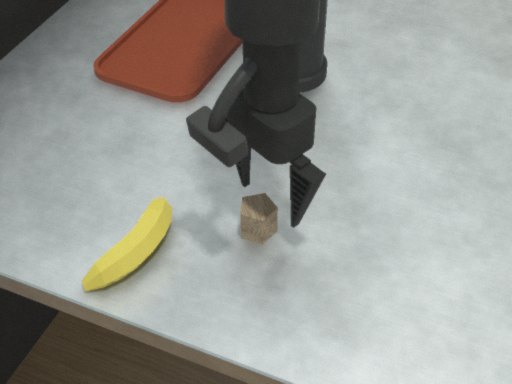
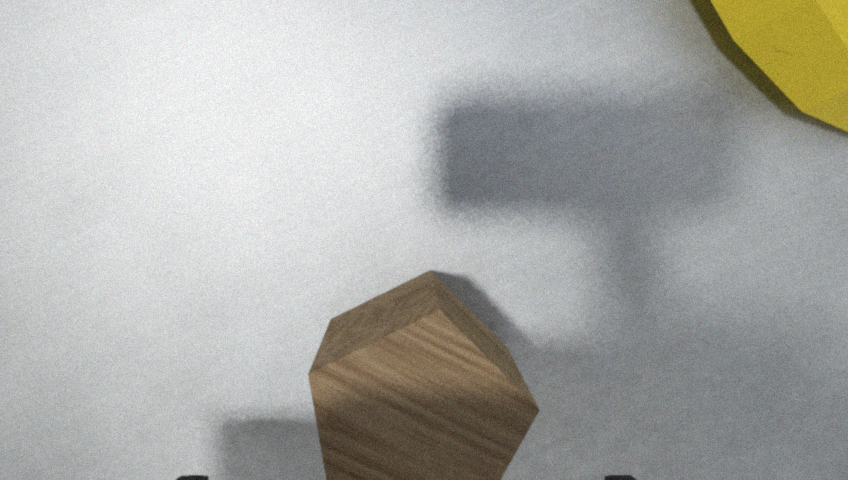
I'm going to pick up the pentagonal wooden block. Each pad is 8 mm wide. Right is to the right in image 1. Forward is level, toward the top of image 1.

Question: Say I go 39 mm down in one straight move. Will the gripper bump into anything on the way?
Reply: Yes
